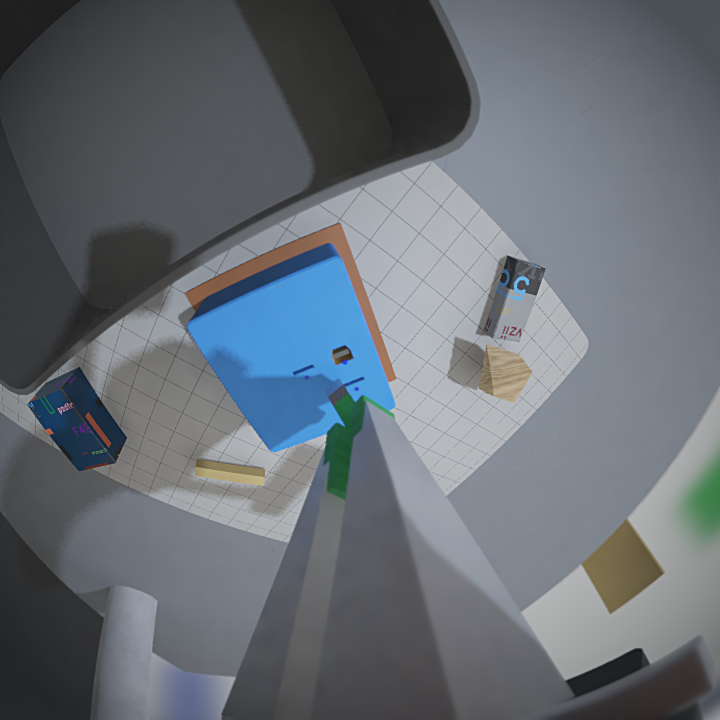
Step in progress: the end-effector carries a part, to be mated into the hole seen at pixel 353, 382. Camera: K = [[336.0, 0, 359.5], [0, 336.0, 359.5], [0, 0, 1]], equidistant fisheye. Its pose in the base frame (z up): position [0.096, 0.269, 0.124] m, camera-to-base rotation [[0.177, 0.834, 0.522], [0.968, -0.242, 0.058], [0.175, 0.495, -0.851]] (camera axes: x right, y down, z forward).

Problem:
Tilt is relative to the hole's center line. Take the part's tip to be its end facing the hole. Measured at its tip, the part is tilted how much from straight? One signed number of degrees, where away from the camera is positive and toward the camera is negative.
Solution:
-5°
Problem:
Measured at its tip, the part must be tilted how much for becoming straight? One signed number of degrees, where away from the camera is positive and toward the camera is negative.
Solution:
+5°
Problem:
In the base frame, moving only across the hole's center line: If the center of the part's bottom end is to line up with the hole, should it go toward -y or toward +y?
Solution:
+y
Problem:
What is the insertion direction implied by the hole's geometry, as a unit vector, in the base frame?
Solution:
[0.00, 0.00, -1.00]
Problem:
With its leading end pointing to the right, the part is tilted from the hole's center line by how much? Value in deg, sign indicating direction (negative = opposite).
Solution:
-14
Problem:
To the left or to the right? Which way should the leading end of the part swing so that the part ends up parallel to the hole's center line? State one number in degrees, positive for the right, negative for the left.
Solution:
14
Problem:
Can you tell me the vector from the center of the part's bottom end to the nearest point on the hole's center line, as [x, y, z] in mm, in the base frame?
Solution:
[2.0, 9.3, 0.0]
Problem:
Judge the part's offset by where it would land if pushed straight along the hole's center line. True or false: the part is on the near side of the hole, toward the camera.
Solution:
True
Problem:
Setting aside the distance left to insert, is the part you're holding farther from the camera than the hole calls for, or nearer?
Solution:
Nearer
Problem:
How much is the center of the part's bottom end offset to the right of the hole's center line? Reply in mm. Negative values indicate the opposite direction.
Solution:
-9.3
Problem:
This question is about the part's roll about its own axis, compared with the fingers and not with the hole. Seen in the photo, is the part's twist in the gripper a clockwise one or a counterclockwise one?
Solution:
It's a clockwise twist.
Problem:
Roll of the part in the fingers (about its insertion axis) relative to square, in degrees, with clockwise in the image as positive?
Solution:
20°
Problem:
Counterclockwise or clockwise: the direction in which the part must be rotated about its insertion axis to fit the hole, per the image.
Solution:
clockwise
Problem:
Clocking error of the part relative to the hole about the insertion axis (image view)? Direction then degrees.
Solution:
CCW 15 deg
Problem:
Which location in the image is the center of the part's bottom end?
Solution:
(332, 385)
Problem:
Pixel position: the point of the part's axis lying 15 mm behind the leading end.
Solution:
(345, 406)
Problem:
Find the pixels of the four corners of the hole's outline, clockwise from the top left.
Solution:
(343, 384), (363, 376), (364, 379), (344, 387)
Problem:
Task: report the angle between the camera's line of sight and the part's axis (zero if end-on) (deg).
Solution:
41°
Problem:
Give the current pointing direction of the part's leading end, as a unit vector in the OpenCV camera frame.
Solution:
[-0.41, -0.50, 0.76]
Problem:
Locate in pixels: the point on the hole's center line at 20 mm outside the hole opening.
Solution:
(362, 410)
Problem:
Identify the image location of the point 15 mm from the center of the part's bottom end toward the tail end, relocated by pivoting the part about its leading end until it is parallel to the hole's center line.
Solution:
(336, 407)
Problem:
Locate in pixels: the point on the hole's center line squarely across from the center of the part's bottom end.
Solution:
(354, 384)
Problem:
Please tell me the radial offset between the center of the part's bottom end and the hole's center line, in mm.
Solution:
9.5 mm
